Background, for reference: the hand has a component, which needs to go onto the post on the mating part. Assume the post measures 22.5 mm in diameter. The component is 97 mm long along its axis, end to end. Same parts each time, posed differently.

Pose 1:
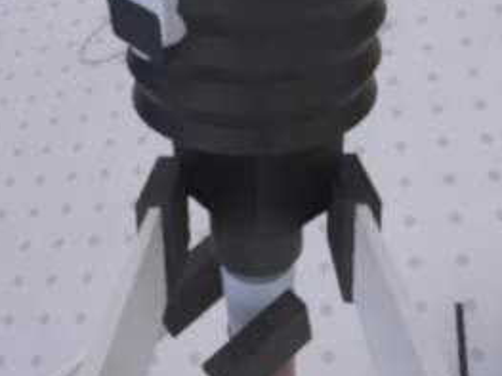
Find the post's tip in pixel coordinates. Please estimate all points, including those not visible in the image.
[257, 251]

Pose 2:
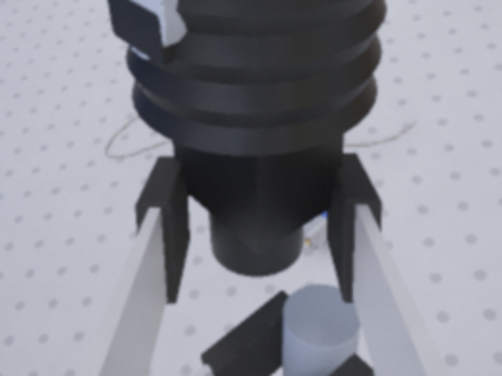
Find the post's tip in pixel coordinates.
[322, 313]

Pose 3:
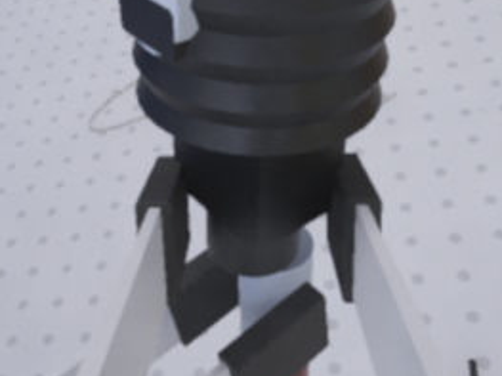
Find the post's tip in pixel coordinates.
[275, 243]

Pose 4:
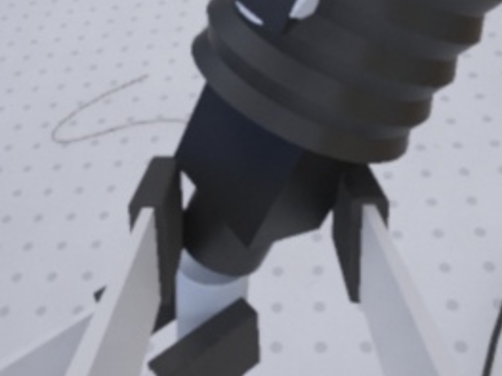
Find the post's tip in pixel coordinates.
[213, 257]

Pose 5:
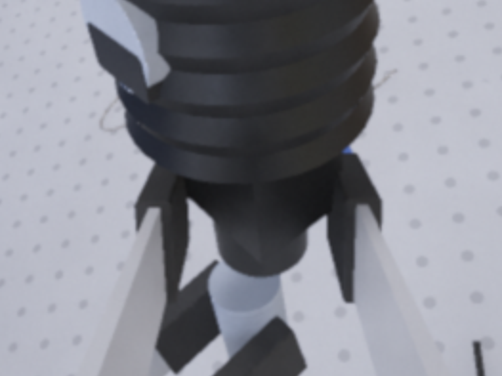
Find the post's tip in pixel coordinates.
[244, 281]

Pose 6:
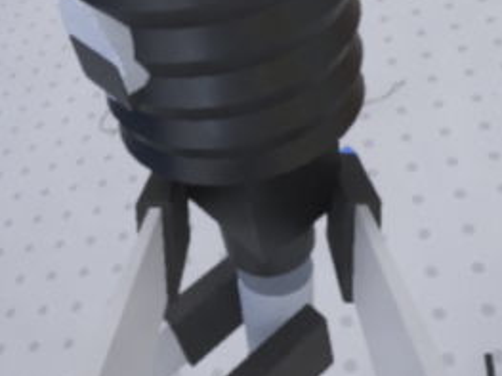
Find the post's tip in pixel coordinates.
[274, 265]

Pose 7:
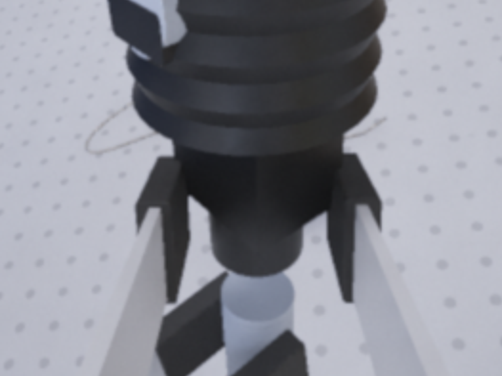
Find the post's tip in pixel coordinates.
[257, 291]

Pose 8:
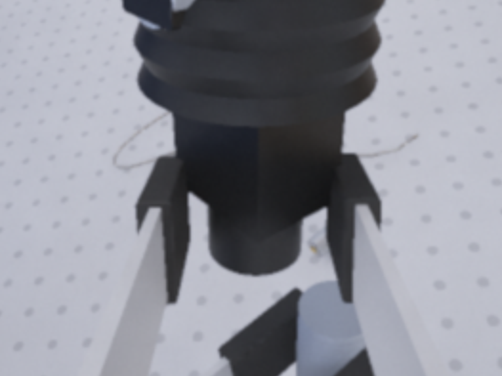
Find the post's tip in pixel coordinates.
[335, 308]
